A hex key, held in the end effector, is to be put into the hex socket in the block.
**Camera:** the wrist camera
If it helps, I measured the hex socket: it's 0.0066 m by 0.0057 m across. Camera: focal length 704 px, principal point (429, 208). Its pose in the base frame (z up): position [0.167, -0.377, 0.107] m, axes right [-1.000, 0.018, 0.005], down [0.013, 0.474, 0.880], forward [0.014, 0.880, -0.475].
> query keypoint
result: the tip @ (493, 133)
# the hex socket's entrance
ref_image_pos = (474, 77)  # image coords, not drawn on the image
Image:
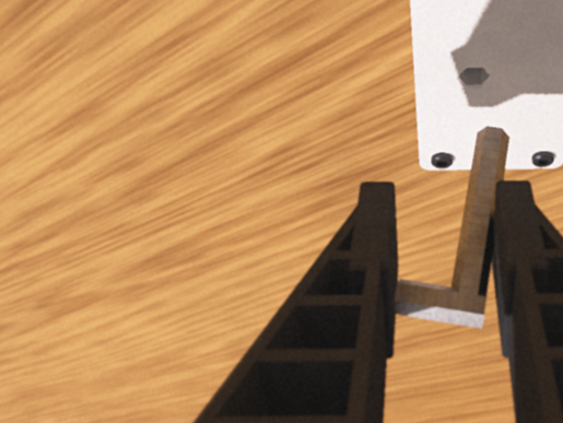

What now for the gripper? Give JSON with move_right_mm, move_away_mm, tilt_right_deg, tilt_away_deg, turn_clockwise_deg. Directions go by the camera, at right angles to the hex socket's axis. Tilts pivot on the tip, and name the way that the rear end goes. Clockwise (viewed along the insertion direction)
{"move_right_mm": -3.3, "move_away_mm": 4.1, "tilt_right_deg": 11, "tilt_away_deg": -3, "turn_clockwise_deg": -1}

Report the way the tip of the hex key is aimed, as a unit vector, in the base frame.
[-0.18, -0.07, -0.98]

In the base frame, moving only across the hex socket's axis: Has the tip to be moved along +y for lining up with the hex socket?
yes

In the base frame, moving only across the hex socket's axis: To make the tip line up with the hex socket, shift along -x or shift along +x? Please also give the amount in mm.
+x, 2.9 mm

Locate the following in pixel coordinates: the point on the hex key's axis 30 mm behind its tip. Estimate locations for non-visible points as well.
(470, 282)

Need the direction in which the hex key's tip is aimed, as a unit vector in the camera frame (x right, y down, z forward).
[0.17, -0.90, 0.40]

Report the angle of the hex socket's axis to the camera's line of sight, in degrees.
51.3°

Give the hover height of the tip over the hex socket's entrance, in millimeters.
16.7 mm

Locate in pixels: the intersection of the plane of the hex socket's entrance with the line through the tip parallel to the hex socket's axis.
(489, 63)
